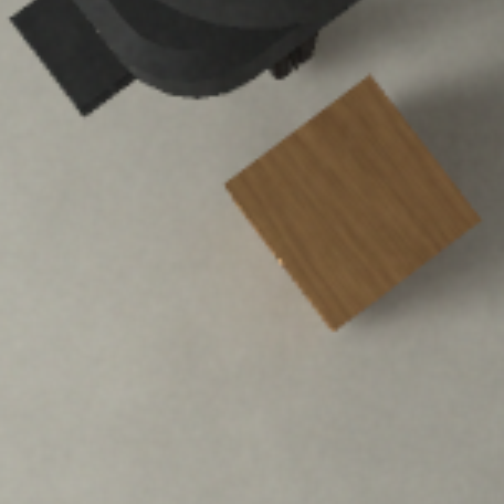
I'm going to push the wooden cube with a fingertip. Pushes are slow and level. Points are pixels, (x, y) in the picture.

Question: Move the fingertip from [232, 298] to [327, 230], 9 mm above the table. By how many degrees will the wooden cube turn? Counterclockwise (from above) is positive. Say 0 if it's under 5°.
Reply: 0
